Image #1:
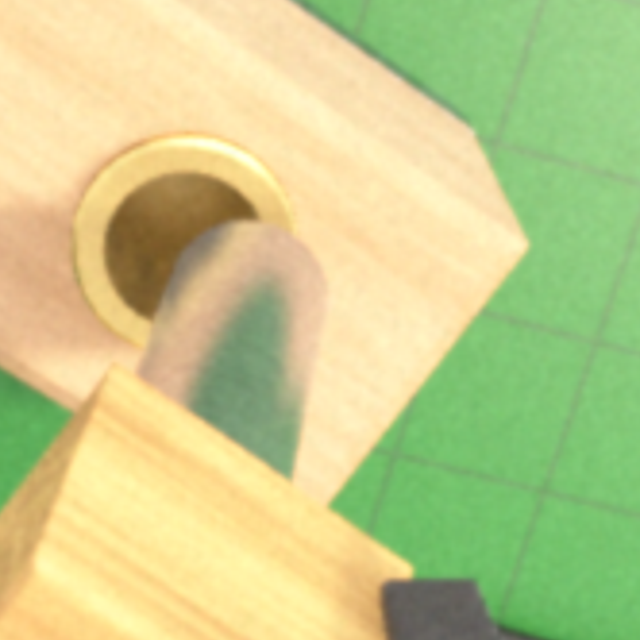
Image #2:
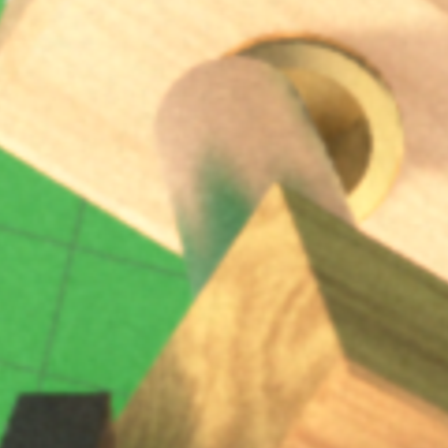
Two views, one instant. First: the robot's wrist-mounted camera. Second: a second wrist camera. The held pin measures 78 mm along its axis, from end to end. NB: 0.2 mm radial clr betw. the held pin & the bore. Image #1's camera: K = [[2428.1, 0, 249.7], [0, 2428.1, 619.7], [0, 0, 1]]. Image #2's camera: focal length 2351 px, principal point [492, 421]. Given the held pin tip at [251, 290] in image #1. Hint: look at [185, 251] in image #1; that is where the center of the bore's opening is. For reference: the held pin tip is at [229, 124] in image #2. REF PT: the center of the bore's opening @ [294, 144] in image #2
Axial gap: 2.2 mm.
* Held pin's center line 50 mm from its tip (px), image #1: [168, 573]
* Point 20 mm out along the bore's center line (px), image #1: [194, 340]
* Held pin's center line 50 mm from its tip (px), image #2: [320, 385]
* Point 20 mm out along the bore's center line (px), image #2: [289, 237]
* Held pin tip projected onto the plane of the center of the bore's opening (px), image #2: [230, 115]
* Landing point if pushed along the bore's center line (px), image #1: [249, 281]

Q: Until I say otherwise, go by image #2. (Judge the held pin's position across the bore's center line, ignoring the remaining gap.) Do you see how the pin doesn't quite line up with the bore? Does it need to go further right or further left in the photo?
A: It needs to go further right.

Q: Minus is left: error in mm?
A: -5.4 mm

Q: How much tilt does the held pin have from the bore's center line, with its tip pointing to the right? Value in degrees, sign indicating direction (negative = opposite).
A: -9

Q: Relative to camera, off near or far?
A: Near

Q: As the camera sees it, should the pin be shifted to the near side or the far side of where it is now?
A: the far side

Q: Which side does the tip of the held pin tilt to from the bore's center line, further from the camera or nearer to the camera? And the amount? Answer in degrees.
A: Further, 2 degrees

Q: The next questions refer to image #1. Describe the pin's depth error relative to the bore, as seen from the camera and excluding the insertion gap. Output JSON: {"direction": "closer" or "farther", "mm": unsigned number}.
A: {"direction": "farther", "mm": 3.2}
